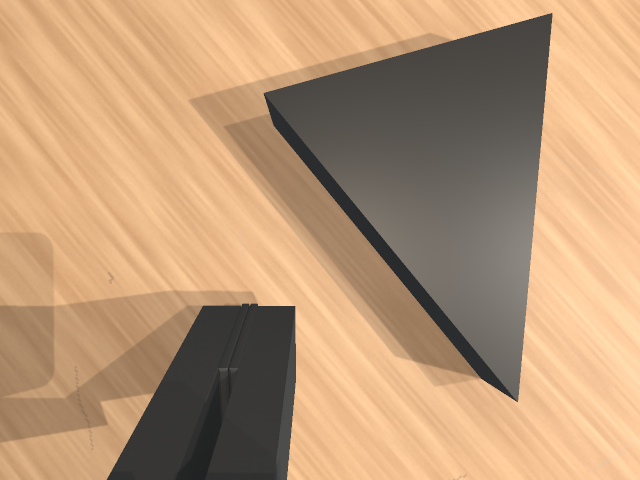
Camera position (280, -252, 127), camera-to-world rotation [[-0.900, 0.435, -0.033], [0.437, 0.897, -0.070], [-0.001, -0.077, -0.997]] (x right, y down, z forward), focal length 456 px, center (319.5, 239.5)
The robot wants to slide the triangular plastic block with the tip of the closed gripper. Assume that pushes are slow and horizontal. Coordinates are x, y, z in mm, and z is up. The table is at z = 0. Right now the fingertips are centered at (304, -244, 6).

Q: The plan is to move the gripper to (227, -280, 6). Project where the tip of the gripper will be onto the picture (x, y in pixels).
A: (450, 96)

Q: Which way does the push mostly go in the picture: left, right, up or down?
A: up

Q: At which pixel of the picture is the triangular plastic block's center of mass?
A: (431, 175)

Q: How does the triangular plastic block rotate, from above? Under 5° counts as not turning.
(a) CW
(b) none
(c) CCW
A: a

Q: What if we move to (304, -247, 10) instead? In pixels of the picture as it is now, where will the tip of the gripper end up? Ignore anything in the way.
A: (244, 331)

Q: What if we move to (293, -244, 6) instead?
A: (287, 322)
